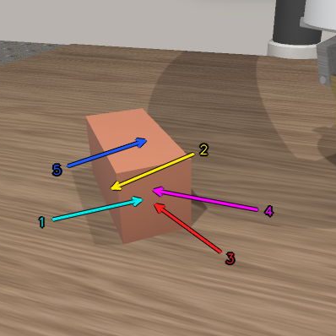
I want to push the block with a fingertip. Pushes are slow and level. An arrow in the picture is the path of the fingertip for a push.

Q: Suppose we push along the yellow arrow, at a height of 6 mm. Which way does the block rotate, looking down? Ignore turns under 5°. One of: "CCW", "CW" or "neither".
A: CCW
